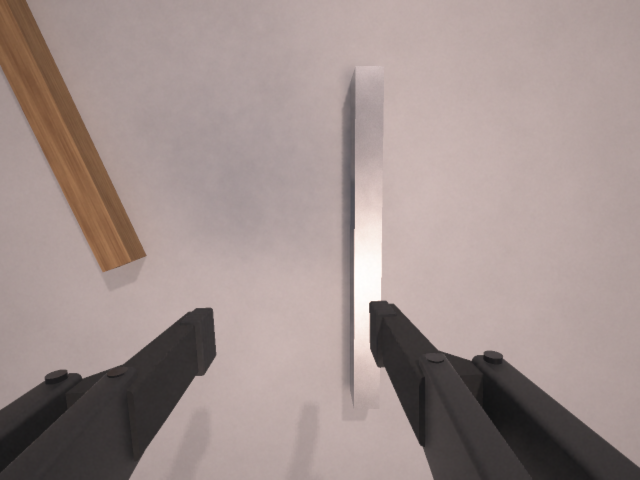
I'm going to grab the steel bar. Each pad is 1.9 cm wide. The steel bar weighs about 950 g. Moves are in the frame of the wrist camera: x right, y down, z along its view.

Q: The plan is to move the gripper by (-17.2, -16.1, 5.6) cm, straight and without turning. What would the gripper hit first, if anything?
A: Nothing

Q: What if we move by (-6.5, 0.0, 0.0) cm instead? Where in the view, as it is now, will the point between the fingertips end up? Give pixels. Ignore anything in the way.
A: (139, 328)

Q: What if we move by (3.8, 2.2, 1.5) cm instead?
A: (377, 366)

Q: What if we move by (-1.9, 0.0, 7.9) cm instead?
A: (273, 296)

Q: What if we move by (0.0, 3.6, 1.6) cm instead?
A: (295, 396)

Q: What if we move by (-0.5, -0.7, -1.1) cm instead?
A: (278, 318)

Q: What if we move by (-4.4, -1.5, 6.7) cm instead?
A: (231, 275)

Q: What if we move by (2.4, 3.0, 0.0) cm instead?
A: (348, 400)

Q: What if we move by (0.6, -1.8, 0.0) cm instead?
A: (306, 285)
